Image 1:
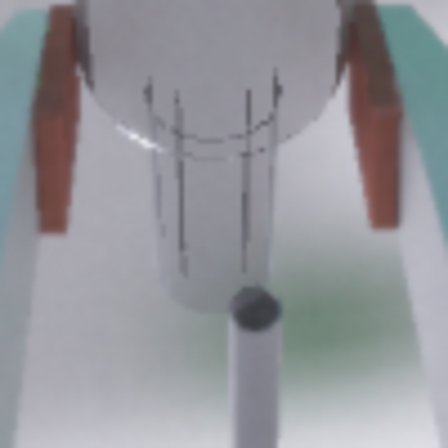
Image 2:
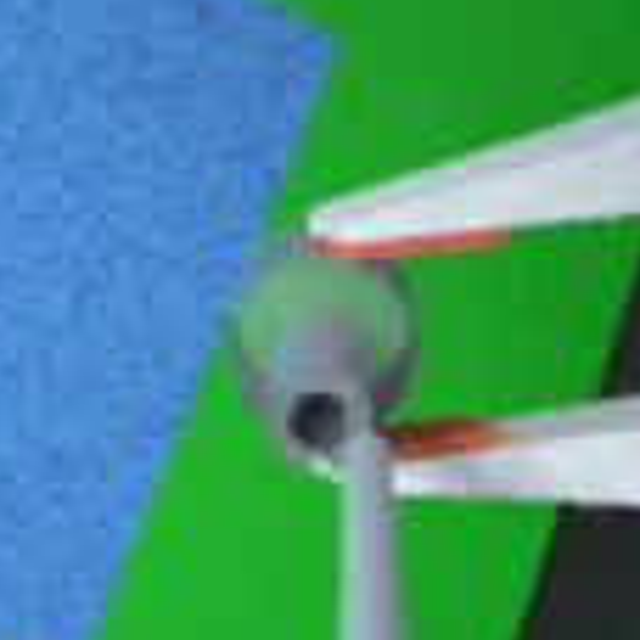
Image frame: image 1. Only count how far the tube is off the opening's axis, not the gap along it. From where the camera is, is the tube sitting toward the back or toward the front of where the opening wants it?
front

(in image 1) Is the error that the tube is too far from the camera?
No

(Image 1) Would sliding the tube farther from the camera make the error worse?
No

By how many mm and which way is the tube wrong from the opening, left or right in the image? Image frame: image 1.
4.3 mm right
